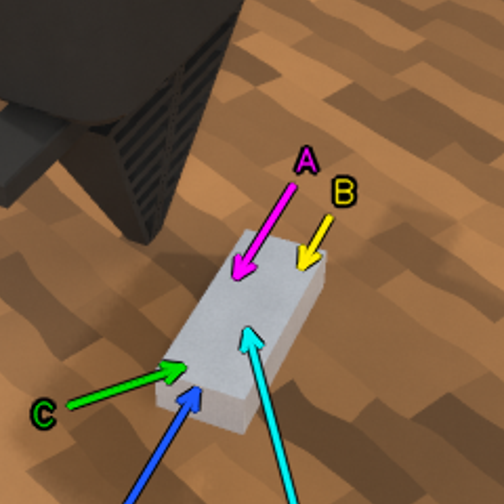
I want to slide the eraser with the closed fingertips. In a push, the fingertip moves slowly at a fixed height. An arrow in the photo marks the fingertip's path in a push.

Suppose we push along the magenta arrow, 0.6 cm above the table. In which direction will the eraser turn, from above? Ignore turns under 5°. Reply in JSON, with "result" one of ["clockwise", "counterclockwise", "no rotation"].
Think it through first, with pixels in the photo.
The push goes from [292, 186] to [236, 276].
In the photo, it goes mostly down.
The center of mass is at [244, 325].
The push's line passes left of the center of mass.
Pushing down, left of the center of mass, turns it counterclockwise.
Answer: {"result": "counterclockwise"}
